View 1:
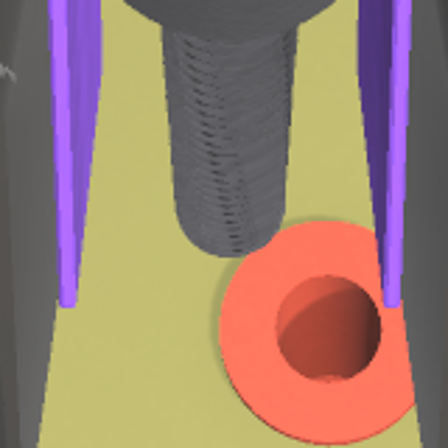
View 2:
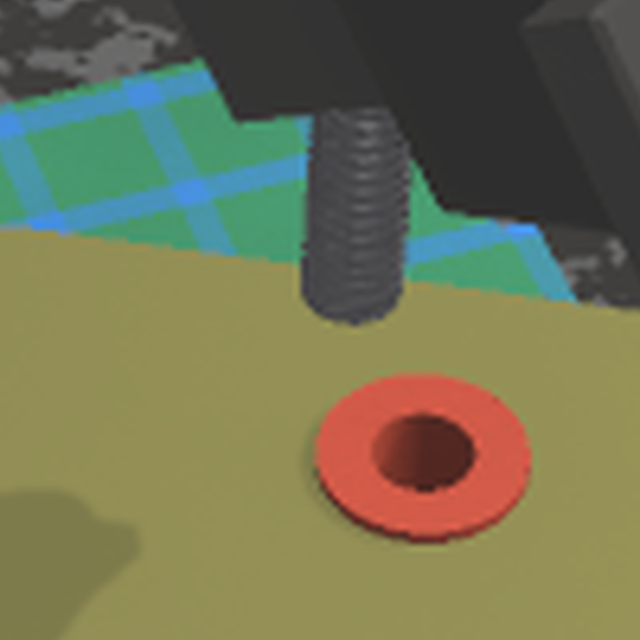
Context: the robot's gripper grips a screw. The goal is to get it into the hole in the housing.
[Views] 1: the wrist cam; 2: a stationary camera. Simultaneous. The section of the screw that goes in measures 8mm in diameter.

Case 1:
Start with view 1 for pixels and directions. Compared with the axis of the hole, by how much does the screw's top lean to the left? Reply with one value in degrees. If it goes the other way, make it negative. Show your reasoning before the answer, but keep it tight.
Lower end at (229, 205)
30 mm back along its center line: (229, 40)
If it were straight, that would be at (204, 44)
The difference has a component of 24.9 px to the right
At about 17.19 px/mm, that's 24.9 / 17.19 = 1.4 mm
Its top leans asin(1.4 / 30) = 3° that way, so its lower end points to the left
Final answer: -3
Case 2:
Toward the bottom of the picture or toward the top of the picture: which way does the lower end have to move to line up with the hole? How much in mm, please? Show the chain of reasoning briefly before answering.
Lower end at (229, 205), hole at (328, 328)
Gap along the axis ≈ 22.0 mm
Pushed straight in, it lands at (242, 290)
Its miss has a component of 38.6 px toward the top of the picture
Scale that way ≈ 12.68 px/mm
Offset = 38.6 / 12.68 = 3.0 mm
Final answer: Down, 3.0 mm
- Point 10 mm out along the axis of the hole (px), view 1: (327, 293)
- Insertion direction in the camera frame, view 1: [0.05, 0.52, 0.85]
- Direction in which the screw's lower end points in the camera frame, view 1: [0.00, 0.53, 0.85]
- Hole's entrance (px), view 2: (423, 452)
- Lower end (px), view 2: (350, 292)
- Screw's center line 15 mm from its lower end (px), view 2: (362, 145)
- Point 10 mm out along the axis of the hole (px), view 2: (428, 367)
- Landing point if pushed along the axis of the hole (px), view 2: (342, 483)
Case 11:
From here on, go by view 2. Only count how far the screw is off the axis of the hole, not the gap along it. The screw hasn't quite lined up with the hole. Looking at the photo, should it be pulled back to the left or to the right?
It should be pulled back to the right.
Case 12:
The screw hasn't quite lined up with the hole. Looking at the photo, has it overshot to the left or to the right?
It has overshot to the left.
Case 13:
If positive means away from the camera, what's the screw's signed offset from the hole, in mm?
-3.9 mm
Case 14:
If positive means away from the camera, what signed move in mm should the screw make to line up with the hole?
+3.9 mm
